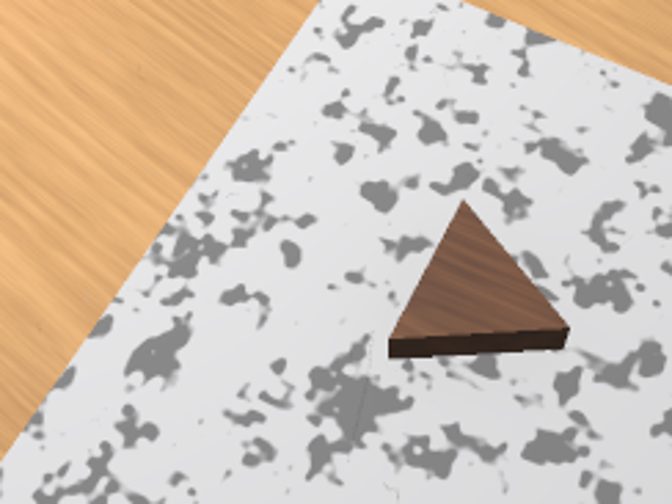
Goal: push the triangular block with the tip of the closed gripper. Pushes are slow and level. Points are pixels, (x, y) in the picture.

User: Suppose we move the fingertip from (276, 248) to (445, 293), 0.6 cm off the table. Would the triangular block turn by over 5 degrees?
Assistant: No.
